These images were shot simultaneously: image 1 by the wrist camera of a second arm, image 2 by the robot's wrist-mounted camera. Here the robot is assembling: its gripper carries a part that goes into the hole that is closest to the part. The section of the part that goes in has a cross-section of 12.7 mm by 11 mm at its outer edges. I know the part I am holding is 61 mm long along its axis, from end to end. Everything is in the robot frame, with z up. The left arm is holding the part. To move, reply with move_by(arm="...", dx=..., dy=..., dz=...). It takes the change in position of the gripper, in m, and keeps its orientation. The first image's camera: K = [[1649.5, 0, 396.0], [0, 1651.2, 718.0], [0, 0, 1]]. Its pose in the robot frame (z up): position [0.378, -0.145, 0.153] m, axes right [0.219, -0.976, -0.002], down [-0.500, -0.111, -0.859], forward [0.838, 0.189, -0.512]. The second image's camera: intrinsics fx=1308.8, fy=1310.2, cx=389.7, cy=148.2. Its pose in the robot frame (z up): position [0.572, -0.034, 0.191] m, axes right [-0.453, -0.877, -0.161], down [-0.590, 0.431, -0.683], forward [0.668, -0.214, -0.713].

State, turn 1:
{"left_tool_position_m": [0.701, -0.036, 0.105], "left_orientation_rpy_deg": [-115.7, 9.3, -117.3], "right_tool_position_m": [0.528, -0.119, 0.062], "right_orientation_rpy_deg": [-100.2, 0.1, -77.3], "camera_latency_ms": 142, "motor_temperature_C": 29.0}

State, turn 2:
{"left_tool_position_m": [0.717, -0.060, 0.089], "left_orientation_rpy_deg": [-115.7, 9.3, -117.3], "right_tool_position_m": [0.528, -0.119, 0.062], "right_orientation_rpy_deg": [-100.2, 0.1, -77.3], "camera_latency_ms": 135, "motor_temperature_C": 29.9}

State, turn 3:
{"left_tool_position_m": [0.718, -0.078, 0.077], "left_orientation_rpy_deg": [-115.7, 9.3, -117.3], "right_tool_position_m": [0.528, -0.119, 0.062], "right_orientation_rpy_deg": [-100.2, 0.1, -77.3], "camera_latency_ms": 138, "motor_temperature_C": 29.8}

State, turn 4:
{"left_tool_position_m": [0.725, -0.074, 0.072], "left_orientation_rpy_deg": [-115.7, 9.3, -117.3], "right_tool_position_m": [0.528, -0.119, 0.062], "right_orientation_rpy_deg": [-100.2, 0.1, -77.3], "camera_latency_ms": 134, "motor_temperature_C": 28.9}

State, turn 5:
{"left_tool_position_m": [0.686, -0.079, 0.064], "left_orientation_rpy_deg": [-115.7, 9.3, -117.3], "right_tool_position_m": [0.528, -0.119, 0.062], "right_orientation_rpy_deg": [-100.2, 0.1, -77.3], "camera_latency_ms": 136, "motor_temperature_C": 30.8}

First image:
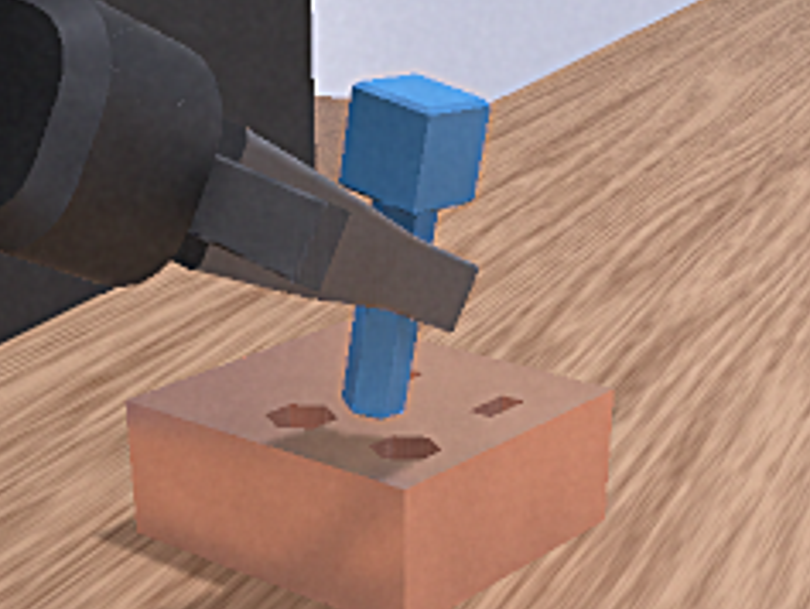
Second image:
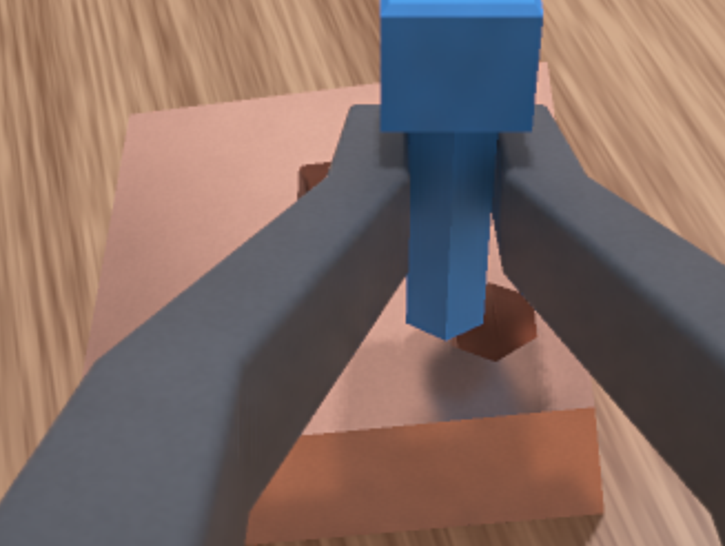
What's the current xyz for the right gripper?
[0.528, -0.119, 0.062]
